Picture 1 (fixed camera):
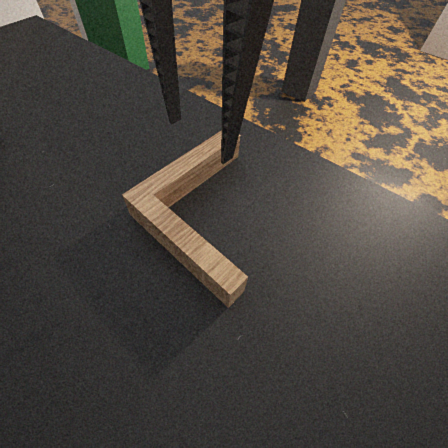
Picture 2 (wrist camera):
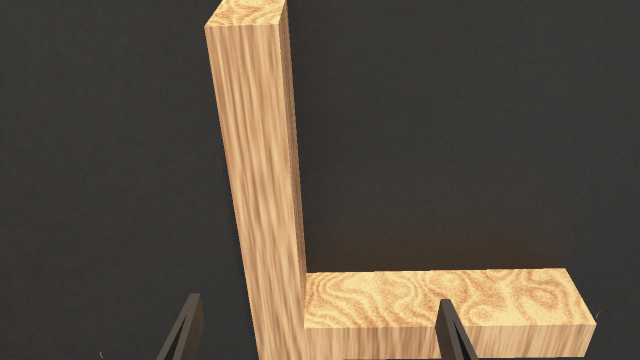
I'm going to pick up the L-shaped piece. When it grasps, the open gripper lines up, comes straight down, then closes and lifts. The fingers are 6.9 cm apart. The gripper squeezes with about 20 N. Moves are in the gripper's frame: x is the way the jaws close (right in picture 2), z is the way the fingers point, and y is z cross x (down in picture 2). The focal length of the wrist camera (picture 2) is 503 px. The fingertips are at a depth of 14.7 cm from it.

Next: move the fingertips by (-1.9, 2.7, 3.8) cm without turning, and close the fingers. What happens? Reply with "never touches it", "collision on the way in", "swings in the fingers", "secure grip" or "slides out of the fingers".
never touches it
